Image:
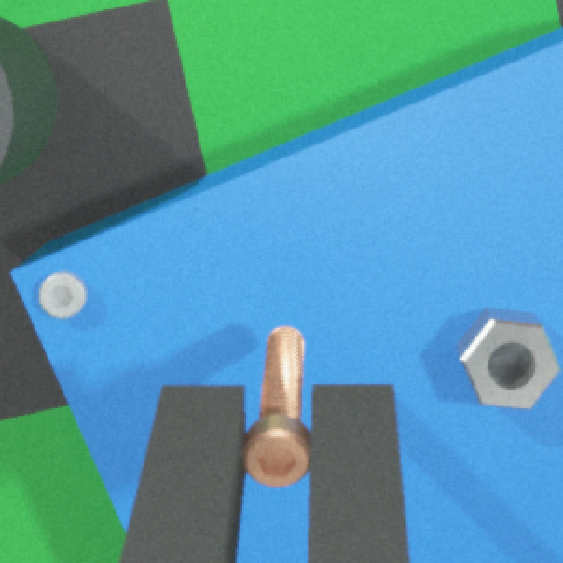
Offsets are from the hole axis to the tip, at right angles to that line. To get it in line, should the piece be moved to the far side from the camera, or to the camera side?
To the far side from the camera, 11 mm.

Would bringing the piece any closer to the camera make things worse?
Yes

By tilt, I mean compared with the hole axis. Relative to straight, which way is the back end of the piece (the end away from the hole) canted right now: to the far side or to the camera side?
Far side

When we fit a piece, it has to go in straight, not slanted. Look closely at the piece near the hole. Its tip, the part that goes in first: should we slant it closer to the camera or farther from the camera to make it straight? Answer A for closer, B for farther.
B

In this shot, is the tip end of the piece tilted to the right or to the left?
It's tilted to the right.

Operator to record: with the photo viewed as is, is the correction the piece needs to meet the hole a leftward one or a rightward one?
Rightward

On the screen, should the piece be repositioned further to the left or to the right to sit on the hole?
It should be repositioned further to the right.
